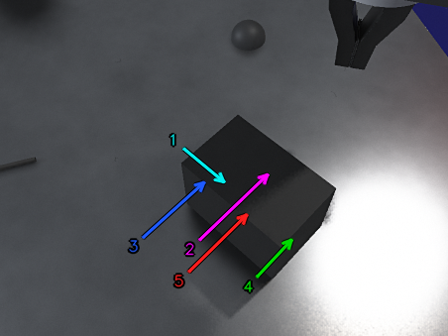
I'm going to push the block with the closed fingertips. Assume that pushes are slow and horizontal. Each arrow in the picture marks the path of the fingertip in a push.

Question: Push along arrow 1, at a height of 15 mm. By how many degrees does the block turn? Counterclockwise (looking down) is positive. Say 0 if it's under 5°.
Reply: 0
